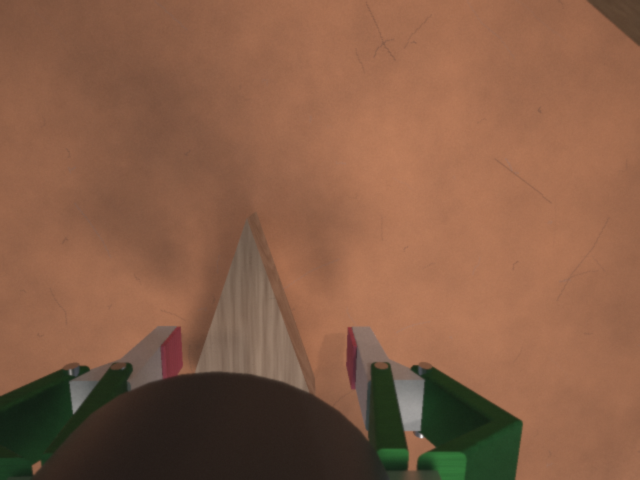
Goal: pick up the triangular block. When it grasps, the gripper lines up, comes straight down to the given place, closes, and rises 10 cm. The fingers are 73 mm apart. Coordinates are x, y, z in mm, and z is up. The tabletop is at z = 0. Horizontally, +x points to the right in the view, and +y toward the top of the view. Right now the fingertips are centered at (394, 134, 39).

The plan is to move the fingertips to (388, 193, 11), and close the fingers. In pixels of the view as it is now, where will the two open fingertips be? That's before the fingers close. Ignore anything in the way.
(181, 206) and (330, 208)

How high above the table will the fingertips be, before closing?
11 mm

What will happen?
It's held firmly, and lifts cleanly.
